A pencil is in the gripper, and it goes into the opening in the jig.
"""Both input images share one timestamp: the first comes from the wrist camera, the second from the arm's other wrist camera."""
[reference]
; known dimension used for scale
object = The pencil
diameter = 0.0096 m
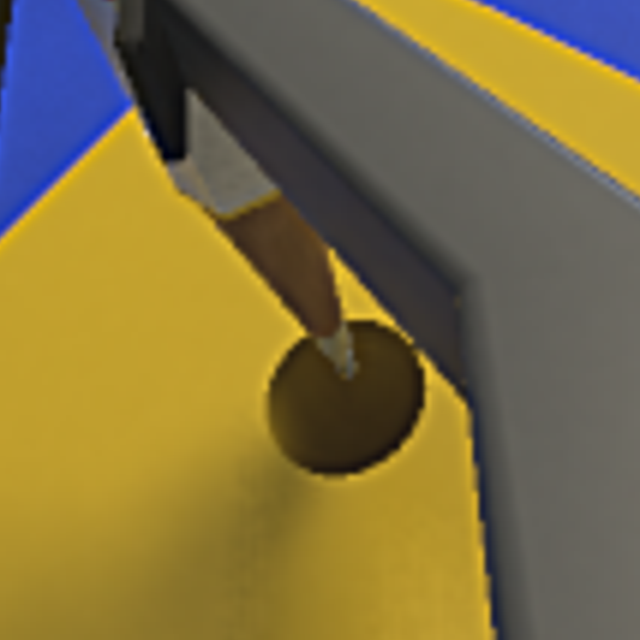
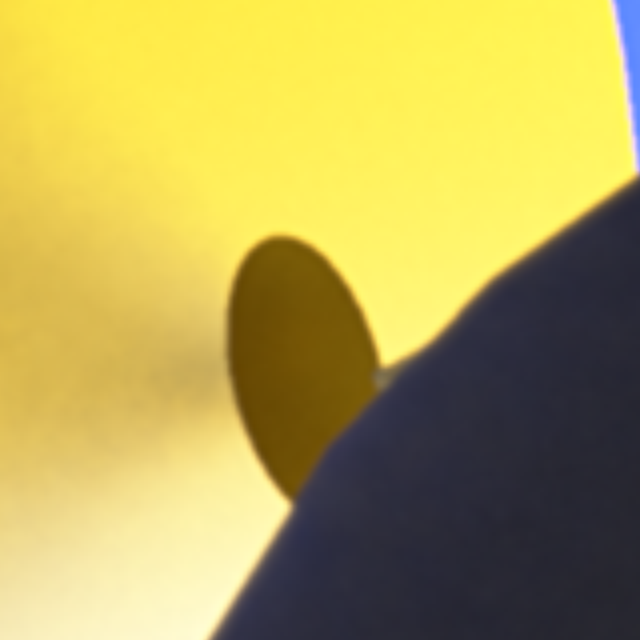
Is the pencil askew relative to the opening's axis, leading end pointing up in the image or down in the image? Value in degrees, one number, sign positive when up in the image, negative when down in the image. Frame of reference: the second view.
-5

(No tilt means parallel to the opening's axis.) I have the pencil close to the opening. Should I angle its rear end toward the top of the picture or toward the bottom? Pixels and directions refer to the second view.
Bottom

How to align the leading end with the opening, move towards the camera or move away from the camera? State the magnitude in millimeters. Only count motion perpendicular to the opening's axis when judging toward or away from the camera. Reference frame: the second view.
1 mm towards

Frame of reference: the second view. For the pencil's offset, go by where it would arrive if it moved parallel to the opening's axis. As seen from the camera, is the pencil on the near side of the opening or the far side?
far

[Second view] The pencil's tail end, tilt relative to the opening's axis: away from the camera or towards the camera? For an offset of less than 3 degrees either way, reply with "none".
none
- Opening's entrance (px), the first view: [345, 394]
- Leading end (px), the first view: [349, 370]
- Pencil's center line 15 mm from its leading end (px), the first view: [278, 229]
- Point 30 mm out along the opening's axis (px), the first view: [222, 125]
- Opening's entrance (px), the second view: [311, 379]
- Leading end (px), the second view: [381, 381]
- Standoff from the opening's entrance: 2 mm
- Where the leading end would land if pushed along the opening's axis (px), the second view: [324, 396]
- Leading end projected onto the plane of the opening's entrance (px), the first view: [358, 389]

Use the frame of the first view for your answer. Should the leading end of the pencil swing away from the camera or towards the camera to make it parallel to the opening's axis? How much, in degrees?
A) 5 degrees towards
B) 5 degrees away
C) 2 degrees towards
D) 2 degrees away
B

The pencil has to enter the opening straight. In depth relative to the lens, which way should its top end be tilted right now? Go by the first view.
Toward the lens
